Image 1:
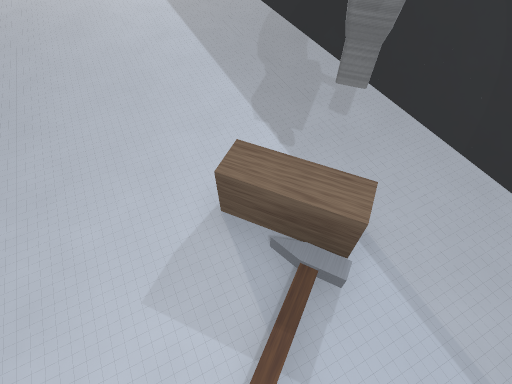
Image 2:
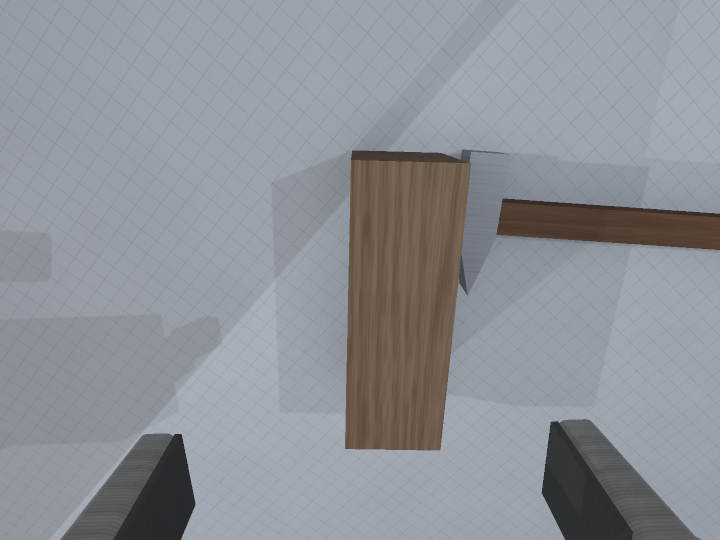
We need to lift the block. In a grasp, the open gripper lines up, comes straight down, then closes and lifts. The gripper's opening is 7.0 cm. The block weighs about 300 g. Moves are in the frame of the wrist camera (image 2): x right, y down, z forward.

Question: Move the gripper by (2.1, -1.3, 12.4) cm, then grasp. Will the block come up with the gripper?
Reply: Yes.

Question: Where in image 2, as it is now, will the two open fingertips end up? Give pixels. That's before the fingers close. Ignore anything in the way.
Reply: (333, 324) and (478, 319)
